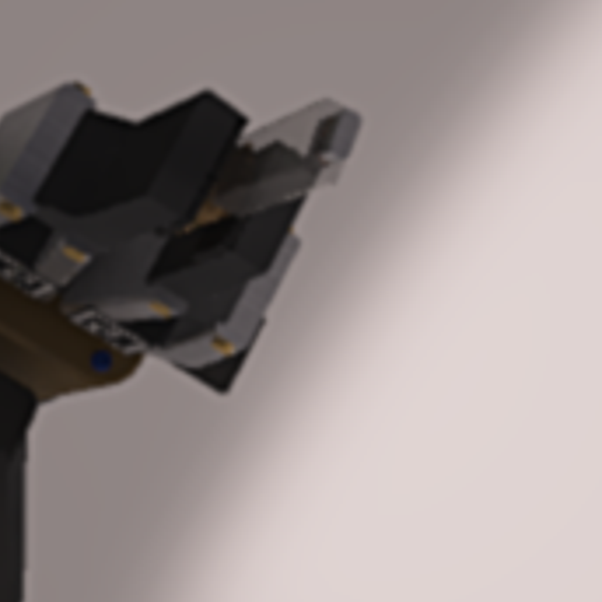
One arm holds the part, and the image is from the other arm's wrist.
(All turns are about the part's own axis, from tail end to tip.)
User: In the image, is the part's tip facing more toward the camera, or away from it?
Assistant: Toward
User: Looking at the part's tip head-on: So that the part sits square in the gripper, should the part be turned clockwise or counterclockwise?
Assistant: Clockwise
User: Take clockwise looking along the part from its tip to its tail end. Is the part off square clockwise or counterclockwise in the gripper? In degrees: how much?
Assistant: 8 degrees counterclockwise
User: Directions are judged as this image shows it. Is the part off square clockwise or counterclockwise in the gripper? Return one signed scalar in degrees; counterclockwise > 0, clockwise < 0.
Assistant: 8
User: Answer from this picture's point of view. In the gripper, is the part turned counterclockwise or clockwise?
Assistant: Counterclockwise
